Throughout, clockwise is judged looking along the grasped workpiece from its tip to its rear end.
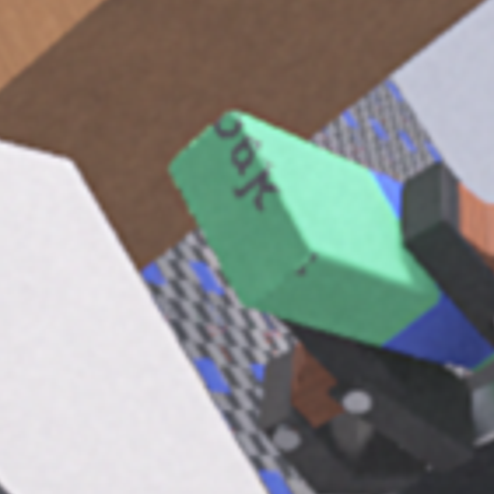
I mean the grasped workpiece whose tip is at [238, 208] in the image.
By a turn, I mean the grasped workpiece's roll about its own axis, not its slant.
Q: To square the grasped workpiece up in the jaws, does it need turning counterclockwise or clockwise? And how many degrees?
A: 9° clockwise
